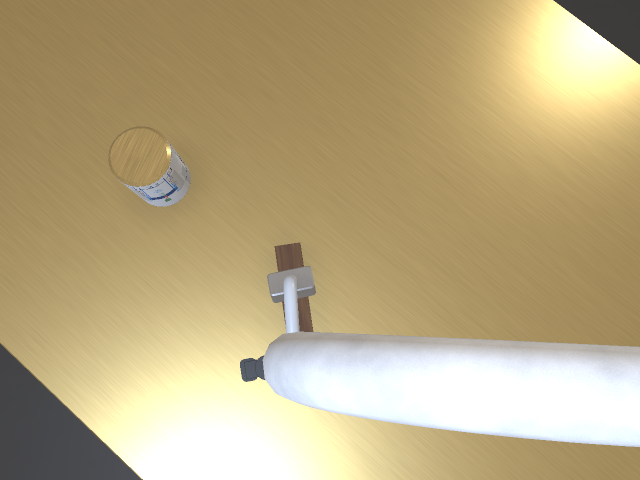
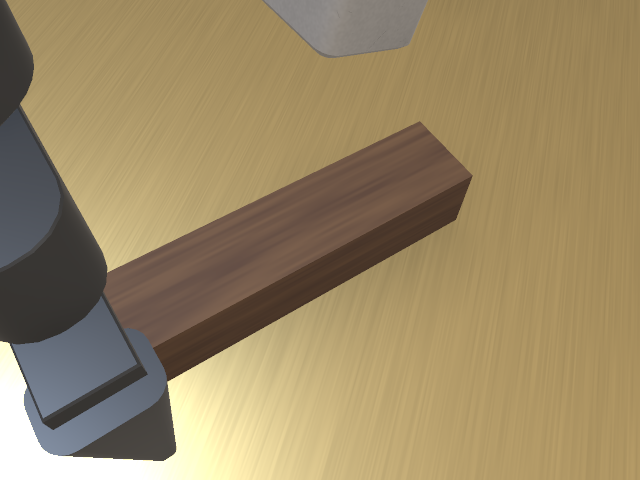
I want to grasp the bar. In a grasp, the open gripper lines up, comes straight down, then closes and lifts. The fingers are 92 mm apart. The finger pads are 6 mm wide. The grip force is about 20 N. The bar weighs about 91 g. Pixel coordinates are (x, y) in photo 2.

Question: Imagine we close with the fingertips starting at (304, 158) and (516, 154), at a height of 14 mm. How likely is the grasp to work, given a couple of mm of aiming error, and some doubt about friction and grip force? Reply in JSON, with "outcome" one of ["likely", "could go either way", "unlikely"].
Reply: {"outcome": "unlikely"}
